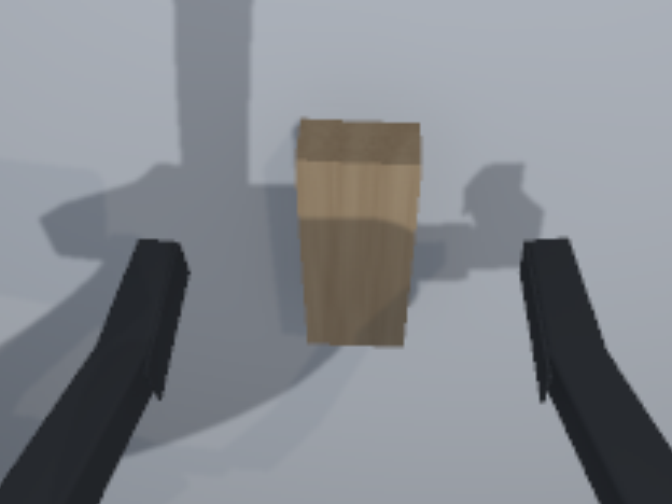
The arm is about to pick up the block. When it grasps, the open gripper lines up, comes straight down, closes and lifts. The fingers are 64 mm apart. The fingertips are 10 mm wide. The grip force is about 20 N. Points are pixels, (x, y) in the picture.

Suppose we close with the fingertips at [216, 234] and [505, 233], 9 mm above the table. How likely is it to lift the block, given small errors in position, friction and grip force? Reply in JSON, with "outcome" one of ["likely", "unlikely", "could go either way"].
{"outcome": "likely"}
